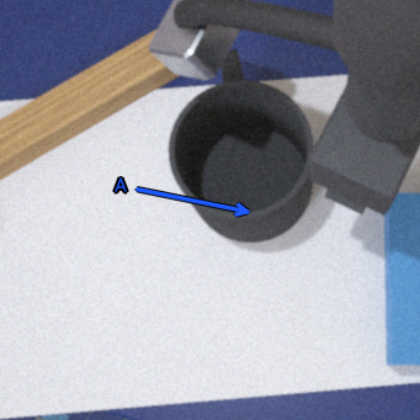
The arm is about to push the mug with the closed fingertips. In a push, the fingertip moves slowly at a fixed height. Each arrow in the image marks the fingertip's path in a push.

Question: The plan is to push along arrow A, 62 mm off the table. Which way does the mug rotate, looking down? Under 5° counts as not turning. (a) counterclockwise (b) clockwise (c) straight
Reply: a
